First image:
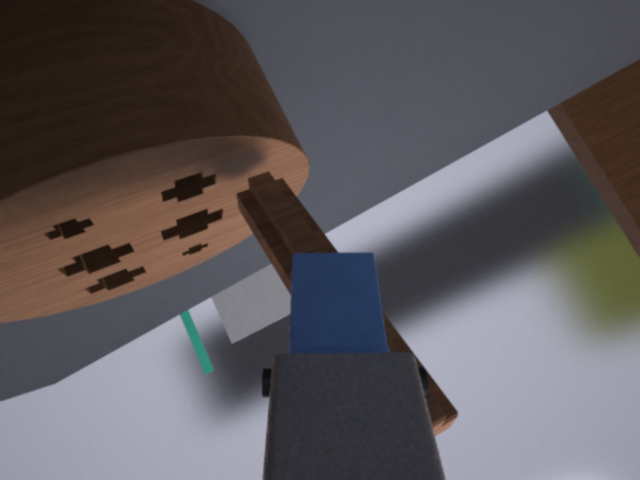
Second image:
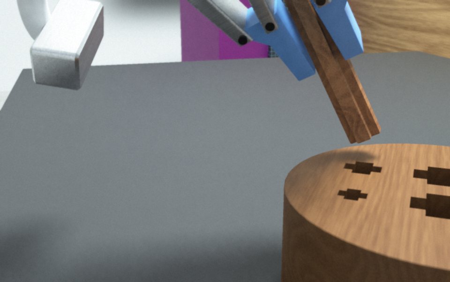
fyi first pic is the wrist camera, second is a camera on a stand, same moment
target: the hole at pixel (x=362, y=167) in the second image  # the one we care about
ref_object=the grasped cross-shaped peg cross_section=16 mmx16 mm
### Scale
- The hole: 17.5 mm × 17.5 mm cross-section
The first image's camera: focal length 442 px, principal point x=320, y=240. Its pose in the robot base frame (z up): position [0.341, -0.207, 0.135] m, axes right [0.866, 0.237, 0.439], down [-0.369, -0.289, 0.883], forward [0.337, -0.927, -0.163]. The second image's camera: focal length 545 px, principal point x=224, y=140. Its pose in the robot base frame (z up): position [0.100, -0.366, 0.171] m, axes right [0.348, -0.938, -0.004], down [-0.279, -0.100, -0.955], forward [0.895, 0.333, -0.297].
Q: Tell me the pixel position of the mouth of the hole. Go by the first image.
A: x=189, y=188
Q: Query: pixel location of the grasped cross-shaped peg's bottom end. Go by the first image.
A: x=260, y=192
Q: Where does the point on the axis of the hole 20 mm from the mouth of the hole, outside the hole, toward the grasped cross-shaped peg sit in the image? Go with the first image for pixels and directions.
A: x=215, y=244
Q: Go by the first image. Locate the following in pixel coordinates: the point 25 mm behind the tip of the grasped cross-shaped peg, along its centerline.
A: x=294, y=243
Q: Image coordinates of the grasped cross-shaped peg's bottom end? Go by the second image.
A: x=366, y=137
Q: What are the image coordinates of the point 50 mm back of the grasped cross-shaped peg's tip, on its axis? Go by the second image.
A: x=325, y=48
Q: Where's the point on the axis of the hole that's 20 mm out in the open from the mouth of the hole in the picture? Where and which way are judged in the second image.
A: x=365, y=128
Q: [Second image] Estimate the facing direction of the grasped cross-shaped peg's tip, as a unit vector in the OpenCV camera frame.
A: [0.44, 0.89, 0.13]
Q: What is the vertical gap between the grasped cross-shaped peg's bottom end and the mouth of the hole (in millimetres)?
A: 9.8 mm
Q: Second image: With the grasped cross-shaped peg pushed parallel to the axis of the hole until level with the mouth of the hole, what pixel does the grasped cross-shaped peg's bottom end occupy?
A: x=364, y=154
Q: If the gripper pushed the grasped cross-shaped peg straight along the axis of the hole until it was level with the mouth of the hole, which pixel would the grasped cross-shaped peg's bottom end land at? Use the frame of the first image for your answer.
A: x=247, y=167
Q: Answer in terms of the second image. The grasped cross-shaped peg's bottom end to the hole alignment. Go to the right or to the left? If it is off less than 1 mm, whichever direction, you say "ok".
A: ok
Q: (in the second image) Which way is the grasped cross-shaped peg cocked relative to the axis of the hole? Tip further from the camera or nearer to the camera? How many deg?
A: Nearer, 1.5°
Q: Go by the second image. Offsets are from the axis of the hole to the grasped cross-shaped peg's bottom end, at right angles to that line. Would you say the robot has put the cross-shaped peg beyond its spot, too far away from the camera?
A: Yes
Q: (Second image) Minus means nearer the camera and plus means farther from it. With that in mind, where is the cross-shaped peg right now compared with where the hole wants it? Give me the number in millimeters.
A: +19.7 mm
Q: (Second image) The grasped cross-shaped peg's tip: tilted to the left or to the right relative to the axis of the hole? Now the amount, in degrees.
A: Right, 27.4°
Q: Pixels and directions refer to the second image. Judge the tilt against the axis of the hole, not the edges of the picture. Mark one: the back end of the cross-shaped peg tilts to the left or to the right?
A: left
